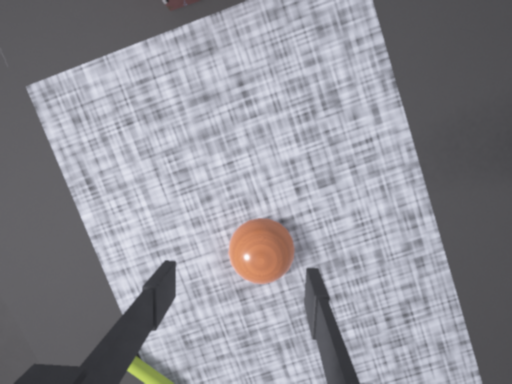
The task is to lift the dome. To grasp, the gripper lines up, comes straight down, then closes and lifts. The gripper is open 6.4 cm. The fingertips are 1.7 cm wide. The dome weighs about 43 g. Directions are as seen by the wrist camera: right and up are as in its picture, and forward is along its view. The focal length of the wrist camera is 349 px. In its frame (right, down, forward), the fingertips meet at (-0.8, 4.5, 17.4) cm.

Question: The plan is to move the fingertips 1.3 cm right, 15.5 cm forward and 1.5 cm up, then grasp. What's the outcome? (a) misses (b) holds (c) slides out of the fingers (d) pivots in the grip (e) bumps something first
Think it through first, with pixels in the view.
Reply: Open fingertips: (227, 222) and (295, 225)
Their height above the table: 1.4 cm
Way in: clear.
The fingers overlap it by 1.0 cm from their tips.
They meet a corner or a slope.
That's too steep for friction to hold.
Answer: c

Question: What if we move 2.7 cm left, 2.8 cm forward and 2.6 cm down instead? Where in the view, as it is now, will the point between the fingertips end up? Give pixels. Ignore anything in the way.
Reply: (196, 314)
